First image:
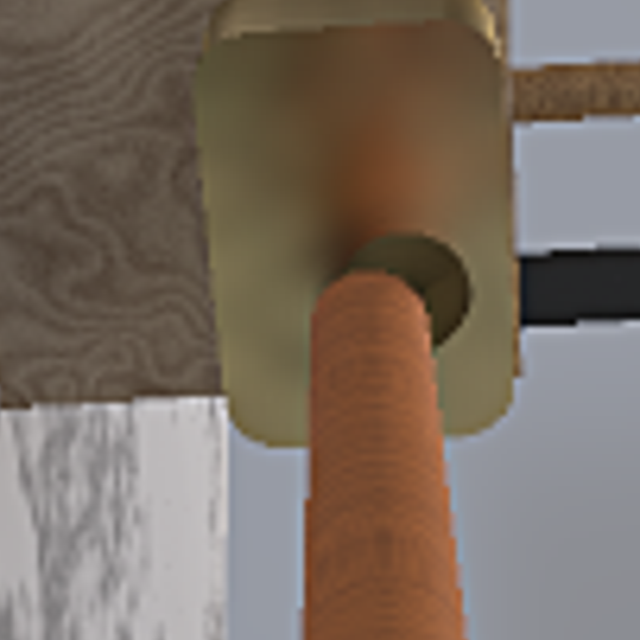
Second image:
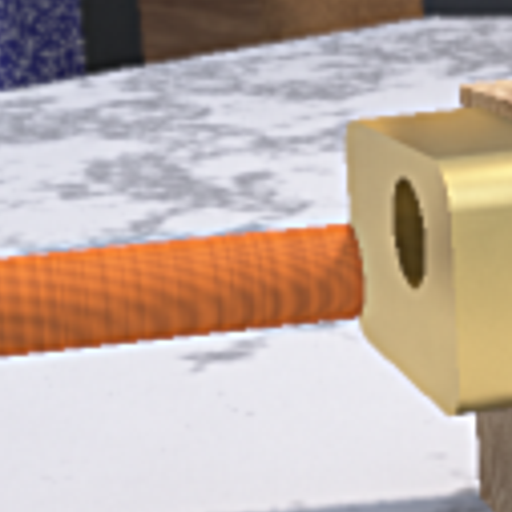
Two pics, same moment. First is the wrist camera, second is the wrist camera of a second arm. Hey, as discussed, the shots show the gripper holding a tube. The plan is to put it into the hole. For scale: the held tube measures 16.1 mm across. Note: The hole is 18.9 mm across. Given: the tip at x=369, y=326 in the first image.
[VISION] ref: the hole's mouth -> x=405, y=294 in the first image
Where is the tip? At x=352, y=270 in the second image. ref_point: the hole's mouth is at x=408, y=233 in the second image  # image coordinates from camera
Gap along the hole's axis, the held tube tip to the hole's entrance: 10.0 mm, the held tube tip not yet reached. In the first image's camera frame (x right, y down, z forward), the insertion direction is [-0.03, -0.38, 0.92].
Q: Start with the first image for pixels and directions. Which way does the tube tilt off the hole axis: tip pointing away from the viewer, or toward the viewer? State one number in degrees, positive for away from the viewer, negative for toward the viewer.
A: 2
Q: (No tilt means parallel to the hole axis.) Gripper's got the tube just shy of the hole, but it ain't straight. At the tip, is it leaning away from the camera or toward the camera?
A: Away
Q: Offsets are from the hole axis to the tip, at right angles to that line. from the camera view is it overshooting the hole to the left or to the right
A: to the left
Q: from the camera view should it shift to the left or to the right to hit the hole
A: to the right
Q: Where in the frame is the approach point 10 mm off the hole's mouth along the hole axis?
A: x=407, y=324
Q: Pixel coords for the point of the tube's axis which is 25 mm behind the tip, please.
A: x=373, y=406
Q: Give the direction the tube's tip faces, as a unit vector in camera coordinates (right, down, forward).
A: [-0.03, -0.36, 0.93]
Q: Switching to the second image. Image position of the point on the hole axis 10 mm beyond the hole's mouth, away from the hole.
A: x=350, y=240
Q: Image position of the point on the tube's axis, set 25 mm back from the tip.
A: x=203, y=286
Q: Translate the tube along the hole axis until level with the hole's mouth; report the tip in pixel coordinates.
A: x=410, y=263
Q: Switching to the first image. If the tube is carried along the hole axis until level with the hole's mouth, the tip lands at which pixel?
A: x=368, y=296
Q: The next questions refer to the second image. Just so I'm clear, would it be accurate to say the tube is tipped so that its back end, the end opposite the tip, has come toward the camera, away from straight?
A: No
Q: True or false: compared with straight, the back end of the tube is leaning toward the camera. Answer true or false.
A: false
